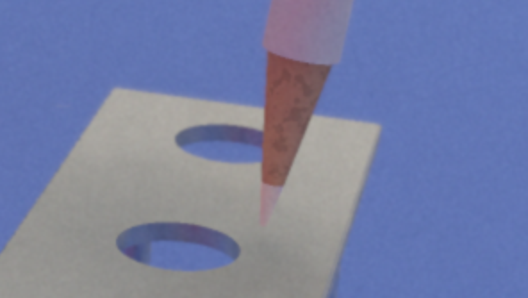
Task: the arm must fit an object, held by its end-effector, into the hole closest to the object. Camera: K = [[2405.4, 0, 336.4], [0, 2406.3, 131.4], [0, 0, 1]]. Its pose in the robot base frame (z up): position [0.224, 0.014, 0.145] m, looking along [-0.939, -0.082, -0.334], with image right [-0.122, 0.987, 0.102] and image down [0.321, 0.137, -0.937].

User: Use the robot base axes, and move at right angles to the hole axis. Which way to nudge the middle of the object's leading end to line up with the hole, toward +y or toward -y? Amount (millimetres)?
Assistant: 8.9 mm -y

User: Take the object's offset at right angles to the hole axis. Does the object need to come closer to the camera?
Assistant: Yes.

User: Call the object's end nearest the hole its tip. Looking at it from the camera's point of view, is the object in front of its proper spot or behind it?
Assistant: behind

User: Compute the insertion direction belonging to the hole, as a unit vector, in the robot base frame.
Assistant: [0.00, 0.00, -1.00]

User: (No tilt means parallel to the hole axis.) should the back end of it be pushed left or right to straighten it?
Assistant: left

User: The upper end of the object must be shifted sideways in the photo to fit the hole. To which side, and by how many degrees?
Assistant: Left, 7°

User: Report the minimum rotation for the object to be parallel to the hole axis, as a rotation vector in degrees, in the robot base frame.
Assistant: [6, 6, 0]

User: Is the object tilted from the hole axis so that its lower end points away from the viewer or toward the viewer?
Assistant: Toward

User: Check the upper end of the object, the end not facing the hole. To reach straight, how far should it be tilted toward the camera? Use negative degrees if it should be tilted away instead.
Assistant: 5°
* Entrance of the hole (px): (178, 245)
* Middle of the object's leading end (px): (263, 225)
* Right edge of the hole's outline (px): (240, 251)
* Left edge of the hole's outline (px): (116, 240)
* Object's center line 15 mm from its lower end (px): (289, 103)
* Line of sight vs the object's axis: 74°
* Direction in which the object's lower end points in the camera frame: [-0.21, 0.95, 0.24]
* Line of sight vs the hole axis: 67°
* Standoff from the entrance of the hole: 1.7 mm
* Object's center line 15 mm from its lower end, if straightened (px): (275, 104)
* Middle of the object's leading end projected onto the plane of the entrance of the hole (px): (261, 239)
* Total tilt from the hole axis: 8°
